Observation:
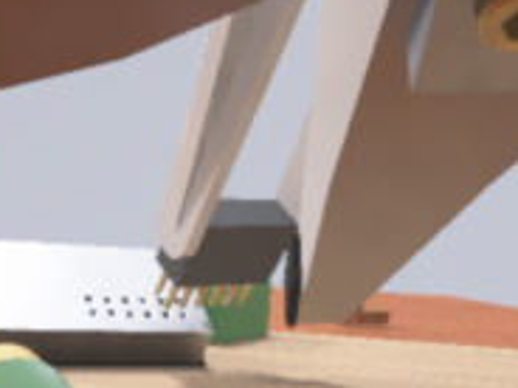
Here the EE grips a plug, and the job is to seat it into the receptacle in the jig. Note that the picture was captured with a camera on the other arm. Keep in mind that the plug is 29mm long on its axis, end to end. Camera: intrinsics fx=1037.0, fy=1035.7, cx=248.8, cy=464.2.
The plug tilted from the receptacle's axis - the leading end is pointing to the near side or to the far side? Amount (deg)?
5.7 deg to the near side
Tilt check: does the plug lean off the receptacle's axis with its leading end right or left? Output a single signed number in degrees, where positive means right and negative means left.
-4.8
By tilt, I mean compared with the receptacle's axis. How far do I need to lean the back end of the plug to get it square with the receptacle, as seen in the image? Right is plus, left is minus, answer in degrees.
-4.8°
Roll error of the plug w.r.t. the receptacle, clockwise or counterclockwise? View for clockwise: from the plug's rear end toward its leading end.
Counterclockwise
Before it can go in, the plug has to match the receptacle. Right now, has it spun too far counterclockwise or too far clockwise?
counterclockwise
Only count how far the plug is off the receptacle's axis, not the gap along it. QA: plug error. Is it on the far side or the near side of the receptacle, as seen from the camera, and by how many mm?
Far side, 6.7 mm
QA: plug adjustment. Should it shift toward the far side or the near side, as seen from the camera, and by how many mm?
Near side, 6.7 mm
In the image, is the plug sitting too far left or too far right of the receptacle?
Right
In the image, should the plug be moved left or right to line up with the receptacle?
Left
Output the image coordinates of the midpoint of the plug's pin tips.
(198, 298)
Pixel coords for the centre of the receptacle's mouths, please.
(137, 307)
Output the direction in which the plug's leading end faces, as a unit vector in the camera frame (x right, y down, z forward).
[-0.42, 0.66, 0.63]
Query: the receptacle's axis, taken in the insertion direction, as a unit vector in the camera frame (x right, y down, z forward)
[-0.33, 0.62, 0.71]
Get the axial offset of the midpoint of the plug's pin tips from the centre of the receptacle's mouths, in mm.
4.8
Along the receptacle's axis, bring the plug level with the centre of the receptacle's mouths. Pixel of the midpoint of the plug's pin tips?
(193, 311)
